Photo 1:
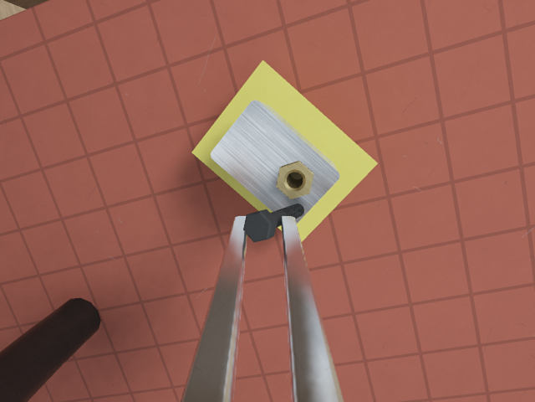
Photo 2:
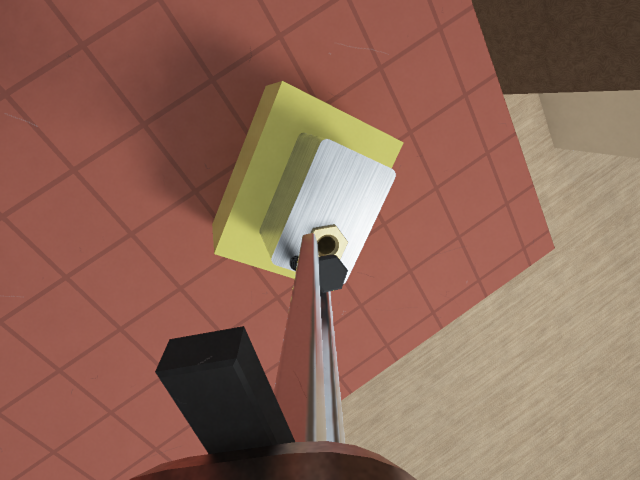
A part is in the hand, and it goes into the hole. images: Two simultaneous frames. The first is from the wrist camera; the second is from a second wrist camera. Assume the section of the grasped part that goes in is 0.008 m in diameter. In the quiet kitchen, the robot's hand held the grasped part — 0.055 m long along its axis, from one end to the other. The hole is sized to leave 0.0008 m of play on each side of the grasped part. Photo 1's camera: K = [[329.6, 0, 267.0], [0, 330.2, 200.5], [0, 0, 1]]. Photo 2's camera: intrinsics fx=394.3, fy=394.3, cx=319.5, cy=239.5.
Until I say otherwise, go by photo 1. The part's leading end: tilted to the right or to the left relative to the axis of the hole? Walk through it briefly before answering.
Leading end at (297, 210)
50 mm back along its center line: (260, 225)
If it were straight, that would be at (292, 239)
The difference has a component of 32.3 px to the left
At about 2.29 px/mm, that's 32.3 / 2.29 = 14.1 mm
Its rear end leans asin(14.1 / 50) = 16° that way, so its leading end points to the right
Answer: Right
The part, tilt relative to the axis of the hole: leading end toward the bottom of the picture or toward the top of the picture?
Down
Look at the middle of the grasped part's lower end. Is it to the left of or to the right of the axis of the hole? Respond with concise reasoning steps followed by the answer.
Leading end at (297, 210), hole at (294, 180)
Gap along the axis ≈ 1.2 mm
Pushed straight in, it lands at (298, 209)
Its miss has a component of 4.0 px to the right
Scale that way ≈ 1.74 px/mm
Offset = 4.0 / 1.74 = 2.3 mm
Answer: Right
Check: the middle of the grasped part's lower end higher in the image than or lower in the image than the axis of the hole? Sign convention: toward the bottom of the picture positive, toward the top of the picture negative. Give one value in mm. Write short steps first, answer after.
Leading end at (297, 210), hole at (294, 180)
Gap along the axis ≈ 1.2 mm
Pushed straight in, it lands at (298, 209)
Its miss has a component of 29.0 px toward the bottom of the picture
Scale that way ≈ 1.71 px/mm
Offset = 29.0 / 1.71 = 17.0 mm
Answer: 17.0
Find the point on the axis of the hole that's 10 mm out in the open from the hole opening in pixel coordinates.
(293, 183)
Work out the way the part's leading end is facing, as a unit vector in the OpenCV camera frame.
[0.41, -0.11, 0.91]
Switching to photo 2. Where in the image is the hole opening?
(327, 246)
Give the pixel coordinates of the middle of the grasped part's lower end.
(297, 263)
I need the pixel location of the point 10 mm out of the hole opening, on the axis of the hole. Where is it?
(333, 253)
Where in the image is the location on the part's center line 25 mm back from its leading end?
(309, 267)
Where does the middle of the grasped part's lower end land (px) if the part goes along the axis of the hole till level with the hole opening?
(296, 262)
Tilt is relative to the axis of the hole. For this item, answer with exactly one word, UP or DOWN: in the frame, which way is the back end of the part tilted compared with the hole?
UP
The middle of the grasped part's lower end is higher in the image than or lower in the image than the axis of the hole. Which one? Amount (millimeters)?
Lower, 6.9 mm
